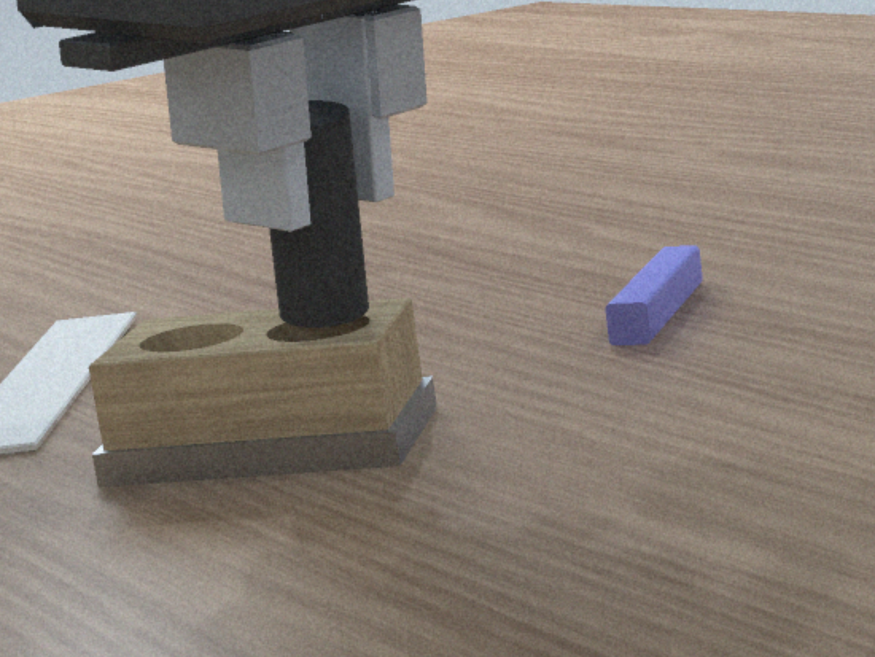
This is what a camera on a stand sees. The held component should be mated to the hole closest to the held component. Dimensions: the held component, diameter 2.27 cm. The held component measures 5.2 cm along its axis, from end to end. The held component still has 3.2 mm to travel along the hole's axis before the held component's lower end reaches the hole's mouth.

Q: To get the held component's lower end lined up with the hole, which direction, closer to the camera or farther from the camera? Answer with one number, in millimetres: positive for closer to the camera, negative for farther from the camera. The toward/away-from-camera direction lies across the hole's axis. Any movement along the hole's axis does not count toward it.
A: 3.7
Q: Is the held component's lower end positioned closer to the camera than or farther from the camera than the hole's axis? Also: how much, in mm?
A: Farther, 3.7 mm
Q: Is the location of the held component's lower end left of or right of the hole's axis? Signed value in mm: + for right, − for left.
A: 2.1
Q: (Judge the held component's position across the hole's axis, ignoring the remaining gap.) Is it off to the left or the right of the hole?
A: right
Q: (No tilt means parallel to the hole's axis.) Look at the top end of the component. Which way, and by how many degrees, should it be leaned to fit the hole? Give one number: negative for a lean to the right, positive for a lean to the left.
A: +2°
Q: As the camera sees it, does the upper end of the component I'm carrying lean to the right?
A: Yes
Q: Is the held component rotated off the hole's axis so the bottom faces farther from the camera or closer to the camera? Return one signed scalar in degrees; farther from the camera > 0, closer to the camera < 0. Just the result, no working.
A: 9
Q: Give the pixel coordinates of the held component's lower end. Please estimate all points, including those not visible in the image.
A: (324, 310)
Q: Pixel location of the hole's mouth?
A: (318, 327)
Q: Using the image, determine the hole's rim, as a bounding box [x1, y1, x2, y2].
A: [266, 313, 369, 341]
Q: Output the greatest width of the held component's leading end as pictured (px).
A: 89 px
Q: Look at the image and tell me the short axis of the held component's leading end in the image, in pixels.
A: 33 px
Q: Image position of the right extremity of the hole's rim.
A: (370, 319)
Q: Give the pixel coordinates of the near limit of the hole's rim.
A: (320, 339)
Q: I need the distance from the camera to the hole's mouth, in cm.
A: 56.5 cm
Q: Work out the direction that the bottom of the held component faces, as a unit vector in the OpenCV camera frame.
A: [0.05, 0.91, 0.40]
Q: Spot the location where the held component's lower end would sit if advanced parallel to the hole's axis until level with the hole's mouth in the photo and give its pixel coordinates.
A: (326, 322)
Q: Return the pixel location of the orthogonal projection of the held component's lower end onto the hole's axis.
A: (316, 314)
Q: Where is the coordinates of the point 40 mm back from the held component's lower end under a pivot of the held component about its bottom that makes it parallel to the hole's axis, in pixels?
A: (300, 155)
